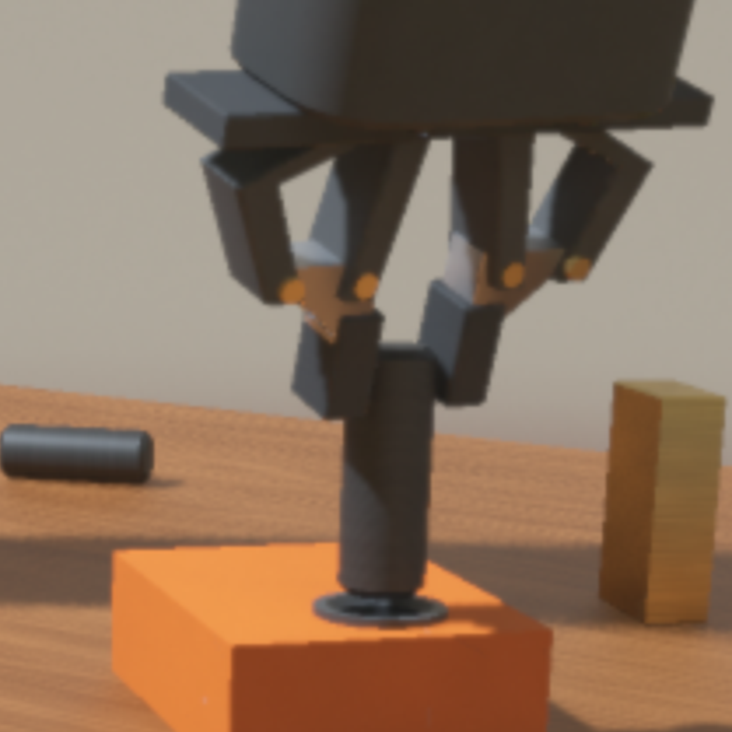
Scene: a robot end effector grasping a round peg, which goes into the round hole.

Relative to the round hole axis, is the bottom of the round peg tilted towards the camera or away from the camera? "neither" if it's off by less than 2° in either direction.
neither
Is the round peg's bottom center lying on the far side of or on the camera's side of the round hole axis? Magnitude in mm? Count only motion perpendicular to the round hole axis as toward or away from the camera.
Hard to tell from this view: probably between 7 mm to the camera's side and 6 mm to the far side. A closer look or another angle would help.
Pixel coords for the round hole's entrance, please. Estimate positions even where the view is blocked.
[380, 604]
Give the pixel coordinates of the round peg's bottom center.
[380, 592]
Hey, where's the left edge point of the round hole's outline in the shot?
[335, 603]
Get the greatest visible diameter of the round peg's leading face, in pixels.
68
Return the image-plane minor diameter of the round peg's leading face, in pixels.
14
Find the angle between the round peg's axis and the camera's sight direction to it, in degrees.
78
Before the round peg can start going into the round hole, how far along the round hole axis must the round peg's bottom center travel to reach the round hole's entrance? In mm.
2 mm
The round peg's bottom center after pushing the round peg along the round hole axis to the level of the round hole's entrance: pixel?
[380, 604]
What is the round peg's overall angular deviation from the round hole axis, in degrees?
0
